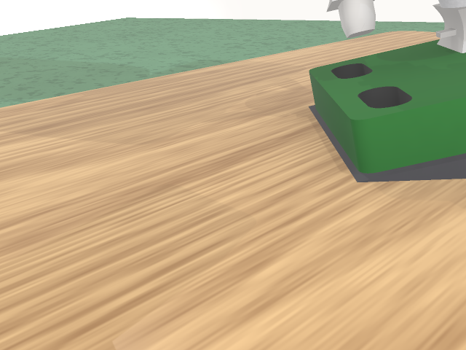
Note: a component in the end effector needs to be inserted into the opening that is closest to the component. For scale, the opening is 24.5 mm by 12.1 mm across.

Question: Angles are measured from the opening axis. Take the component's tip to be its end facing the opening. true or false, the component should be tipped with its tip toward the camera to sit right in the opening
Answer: false
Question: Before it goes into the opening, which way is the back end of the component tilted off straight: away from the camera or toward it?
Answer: The back end is tilted 13° away from the camera.
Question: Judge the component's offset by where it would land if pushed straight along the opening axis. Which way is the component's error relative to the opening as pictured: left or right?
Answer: Right
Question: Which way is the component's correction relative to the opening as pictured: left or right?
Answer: Left
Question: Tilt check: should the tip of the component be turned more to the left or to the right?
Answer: left
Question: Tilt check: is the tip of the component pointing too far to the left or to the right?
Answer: right
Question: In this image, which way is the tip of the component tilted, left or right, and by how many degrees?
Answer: Right, 2 degrees
